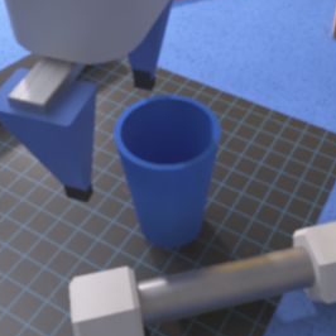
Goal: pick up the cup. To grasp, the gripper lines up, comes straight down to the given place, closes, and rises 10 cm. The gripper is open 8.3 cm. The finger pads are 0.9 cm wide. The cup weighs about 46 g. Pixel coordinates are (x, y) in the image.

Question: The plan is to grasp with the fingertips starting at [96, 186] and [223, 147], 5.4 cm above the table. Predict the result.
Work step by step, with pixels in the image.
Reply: Way in: clear.
The fingers overlap it by 3.4 cm from their tips.
Width at the pads: 5.8 cm
Once gripped, the pads press on it head-on.
Weight: about 46 g
Center of mass: [169, 180], 0.4 cm horizontally from the middle of where it's gripped
The pads can hold that.
Answer: It's held firmly, and lifts cleanly.
